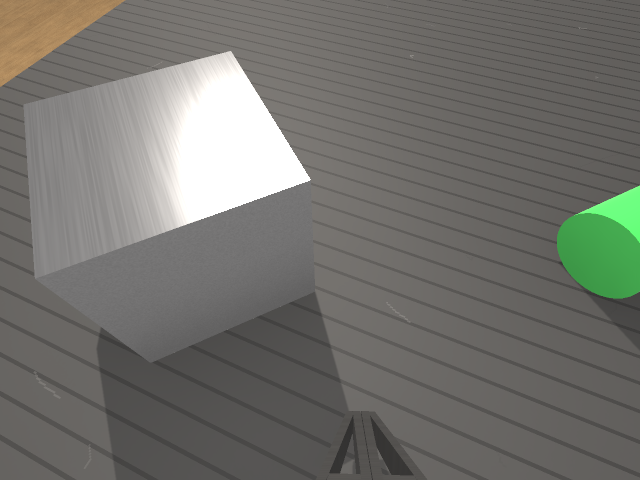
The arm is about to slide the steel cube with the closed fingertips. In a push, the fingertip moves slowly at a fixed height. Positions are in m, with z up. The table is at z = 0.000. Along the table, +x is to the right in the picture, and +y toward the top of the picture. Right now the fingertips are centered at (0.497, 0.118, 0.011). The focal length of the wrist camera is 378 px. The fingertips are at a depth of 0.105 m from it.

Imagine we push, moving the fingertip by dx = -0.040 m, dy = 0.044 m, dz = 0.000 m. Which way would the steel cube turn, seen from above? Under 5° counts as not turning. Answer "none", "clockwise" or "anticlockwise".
none
